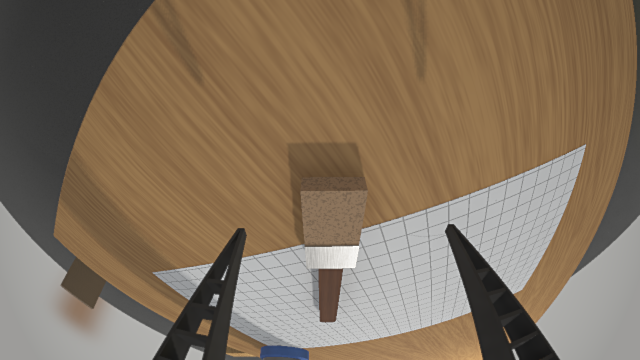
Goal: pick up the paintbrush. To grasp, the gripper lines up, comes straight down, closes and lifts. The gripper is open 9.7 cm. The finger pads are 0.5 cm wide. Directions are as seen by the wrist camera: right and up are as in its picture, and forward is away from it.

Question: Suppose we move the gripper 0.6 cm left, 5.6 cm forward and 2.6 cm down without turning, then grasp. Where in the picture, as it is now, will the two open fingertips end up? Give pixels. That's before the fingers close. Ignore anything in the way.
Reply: (262, 251) and (398, 249)

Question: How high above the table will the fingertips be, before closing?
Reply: 0.7 cm

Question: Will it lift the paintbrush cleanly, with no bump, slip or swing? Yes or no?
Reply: Yes
